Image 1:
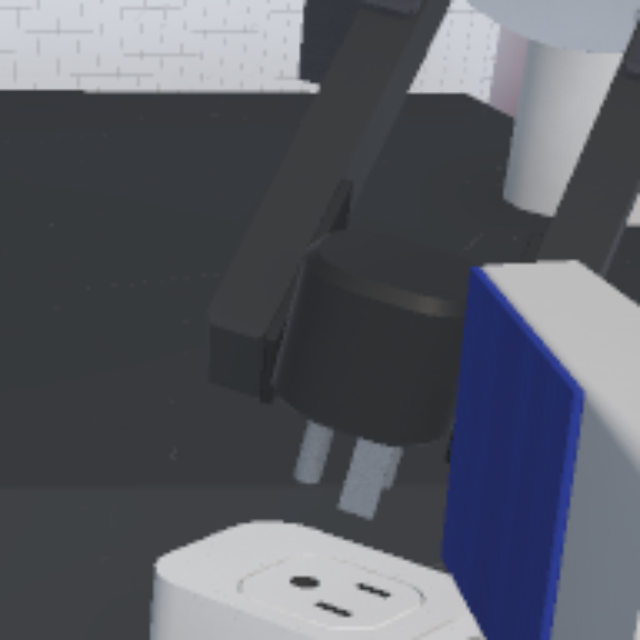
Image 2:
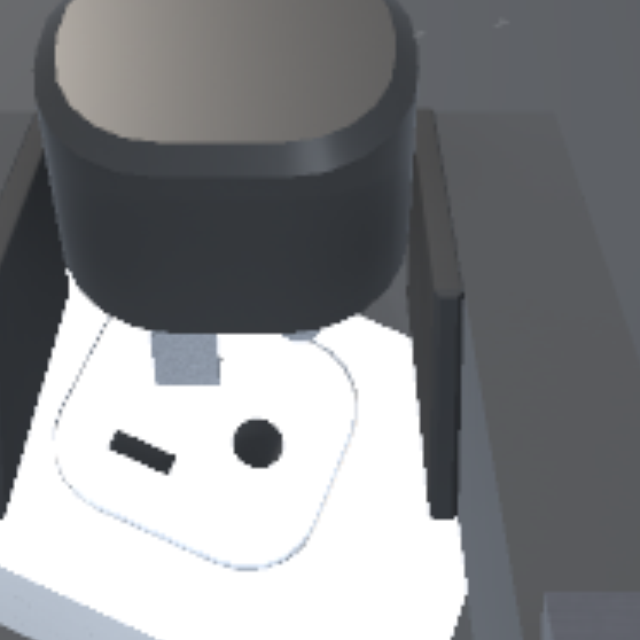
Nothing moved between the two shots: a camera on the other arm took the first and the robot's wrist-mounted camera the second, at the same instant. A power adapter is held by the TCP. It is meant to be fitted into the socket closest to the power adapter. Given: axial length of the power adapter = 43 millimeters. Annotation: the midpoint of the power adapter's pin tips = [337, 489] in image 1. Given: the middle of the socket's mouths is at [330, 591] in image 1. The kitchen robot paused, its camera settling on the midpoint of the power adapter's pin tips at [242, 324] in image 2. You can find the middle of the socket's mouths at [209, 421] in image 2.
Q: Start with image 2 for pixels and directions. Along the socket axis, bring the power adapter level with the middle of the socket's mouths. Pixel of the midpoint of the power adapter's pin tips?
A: [216, 405]
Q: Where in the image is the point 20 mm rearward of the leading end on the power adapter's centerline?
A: [235, 208]
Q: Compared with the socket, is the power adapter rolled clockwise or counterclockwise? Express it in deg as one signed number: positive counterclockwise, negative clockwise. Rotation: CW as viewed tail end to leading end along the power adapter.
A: 21
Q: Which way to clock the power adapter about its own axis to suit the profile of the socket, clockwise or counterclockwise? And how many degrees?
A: 21 degrees clockwise
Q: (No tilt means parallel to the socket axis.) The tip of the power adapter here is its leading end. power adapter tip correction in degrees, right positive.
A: -11
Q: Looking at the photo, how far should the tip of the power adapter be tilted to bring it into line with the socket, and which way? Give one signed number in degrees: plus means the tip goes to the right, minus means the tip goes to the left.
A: -11°
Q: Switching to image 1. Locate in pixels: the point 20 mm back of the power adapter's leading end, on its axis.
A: [366, 389]
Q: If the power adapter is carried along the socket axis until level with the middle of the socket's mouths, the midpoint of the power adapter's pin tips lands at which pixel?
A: [324, 594]
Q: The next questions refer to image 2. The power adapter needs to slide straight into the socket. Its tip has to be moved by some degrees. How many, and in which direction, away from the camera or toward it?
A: 4 degrees, away from the camera.
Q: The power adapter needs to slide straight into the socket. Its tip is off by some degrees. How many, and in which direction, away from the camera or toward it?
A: 4 degrees, toward the camera.
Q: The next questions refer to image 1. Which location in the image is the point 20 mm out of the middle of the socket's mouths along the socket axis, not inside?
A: [343, 490]
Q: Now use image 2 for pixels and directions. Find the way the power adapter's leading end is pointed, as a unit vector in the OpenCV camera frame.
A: [0.00, 0.68, 0.73]
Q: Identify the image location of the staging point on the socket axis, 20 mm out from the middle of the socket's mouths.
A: [233, 344]
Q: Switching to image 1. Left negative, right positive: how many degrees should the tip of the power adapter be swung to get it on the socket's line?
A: 8°
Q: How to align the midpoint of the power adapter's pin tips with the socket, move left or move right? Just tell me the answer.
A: Right
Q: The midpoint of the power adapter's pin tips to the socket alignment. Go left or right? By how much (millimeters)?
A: 1.1 mm right
